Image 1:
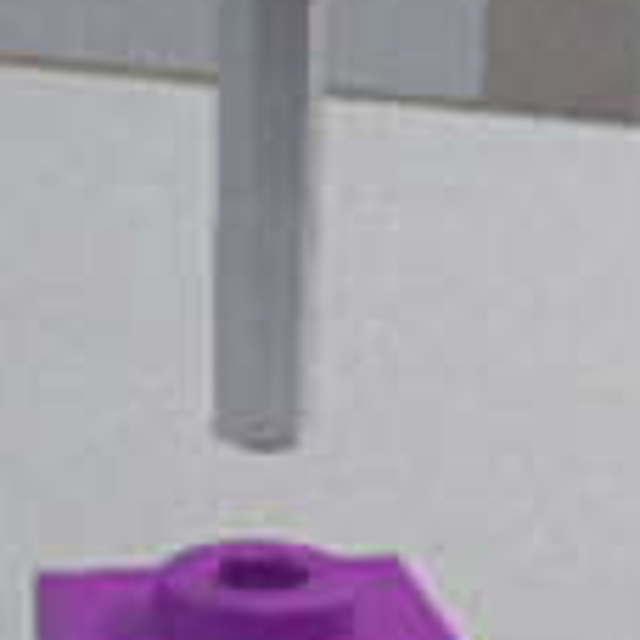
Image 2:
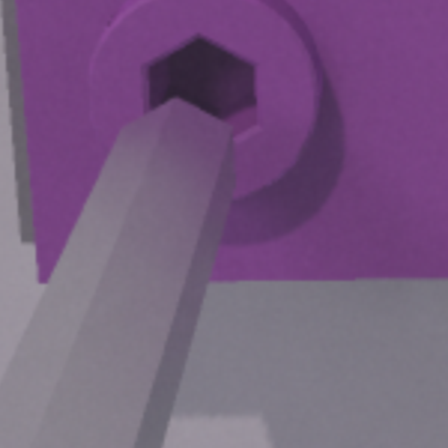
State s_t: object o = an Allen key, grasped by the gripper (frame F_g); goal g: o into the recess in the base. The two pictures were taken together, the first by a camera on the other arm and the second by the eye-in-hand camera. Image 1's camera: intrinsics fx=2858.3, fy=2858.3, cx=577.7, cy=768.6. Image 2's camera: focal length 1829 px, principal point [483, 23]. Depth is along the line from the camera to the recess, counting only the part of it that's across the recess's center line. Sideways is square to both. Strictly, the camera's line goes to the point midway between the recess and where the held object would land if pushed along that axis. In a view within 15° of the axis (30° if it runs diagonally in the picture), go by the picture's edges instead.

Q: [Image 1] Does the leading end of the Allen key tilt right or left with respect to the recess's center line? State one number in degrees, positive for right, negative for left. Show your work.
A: Leading end at [262, 438]
30 mm back along its center line: [269, 117]
If it were straight, that would be at [269, 117]
The difference has a component of 0.1 px right
At about 11.28 px/mm, that's 0.1 / 11.28 = 0.0 mm
Its rear end leans asin(0.0 / 30) = 0° that way
Answer: 0
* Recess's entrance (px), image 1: [258, 572]
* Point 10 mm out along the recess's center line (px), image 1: [260, 473]
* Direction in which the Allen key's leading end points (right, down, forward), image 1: [-0.07, 0.91, 0.42]
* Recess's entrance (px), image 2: [202, 97]
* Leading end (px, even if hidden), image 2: [180, 154]
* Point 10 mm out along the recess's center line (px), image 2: [186, 139]
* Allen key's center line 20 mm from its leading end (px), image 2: [139, 262]
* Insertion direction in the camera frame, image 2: [-0.02, -0.29, 0.96]
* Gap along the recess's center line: 13.4 mm
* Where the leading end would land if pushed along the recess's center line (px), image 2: [202, 96]
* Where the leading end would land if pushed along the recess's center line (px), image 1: [260, 572]
